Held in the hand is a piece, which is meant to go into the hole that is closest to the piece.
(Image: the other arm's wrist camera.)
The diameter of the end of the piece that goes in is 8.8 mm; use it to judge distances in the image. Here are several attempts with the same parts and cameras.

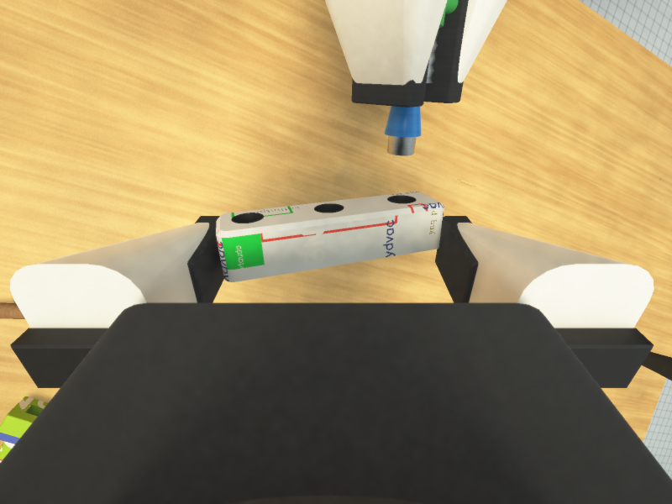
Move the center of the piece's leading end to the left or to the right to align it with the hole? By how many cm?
0.1 cm right
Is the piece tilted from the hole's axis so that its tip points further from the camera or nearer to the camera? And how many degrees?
1° further
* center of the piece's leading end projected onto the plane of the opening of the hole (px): (398, 200)

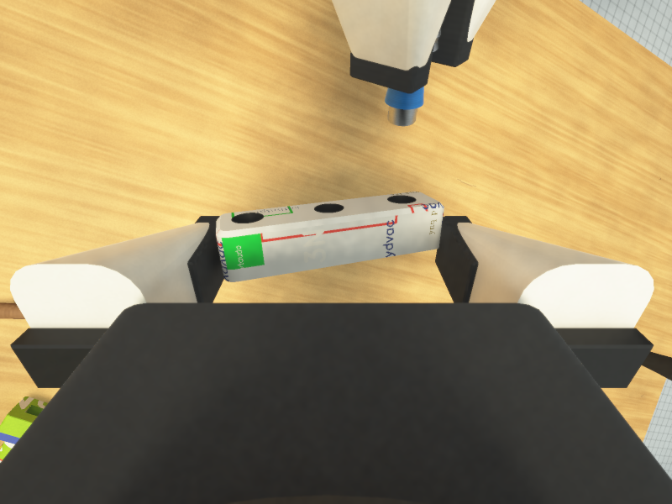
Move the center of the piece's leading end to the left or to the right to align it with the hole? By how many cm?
0.1 cm right
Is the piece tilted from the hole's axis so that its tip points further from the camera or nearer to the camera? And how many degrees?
20° further
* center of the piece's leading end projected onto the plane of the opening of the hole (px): (397, 201)

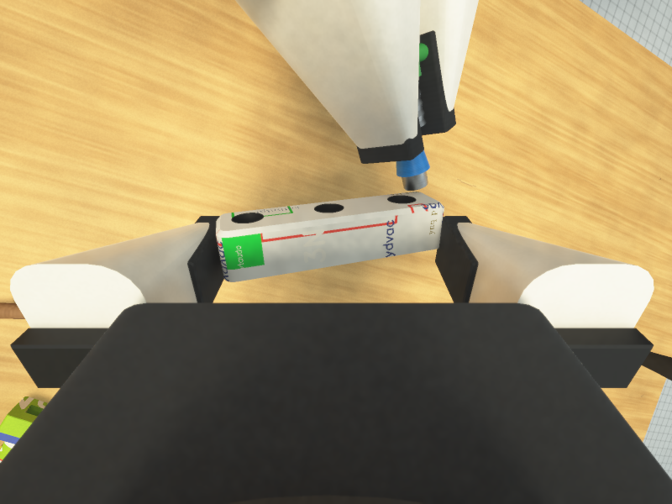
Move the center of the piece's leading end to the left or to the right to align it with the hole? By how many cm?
0.5 cm left
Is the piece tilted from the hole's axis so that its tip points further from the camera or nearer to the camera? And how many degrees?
7° further
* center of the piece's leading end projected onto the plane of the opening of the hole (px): (415, 194)
